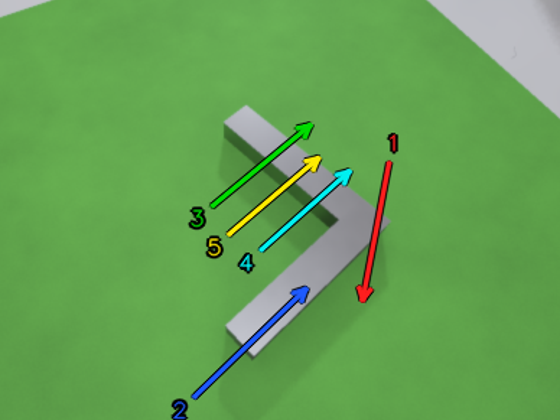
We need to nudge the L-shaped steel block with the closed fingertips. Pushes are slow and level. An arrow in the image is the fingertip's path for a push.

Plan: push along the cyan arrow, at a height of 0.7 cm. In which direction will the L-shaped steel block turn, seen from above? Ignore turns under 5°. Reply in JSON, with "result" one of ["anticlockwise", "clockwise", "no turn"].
{"result": "no turn"}
